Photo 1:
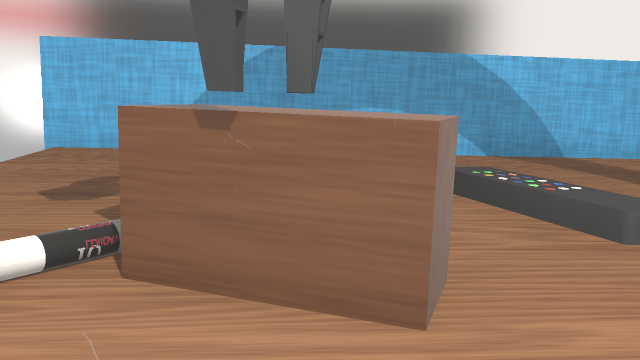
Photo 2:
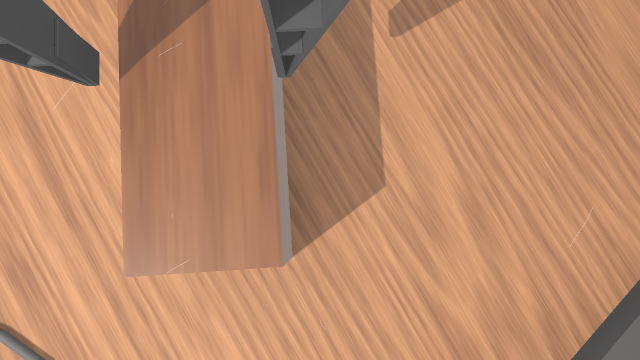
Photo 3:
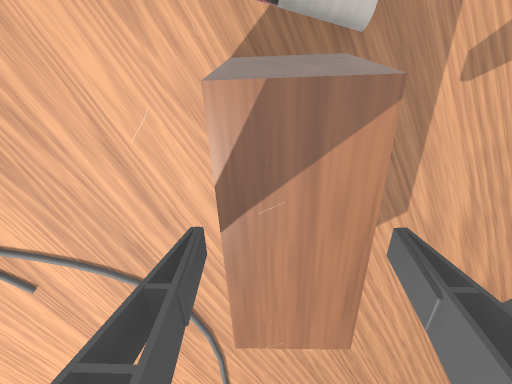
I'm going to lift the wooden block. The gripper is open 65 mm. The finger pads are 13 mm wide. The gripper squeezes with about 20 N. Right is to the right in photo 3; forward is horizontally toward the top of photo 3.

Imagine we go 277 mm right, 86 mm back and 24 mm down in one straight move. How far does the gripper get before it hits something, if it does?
All the way
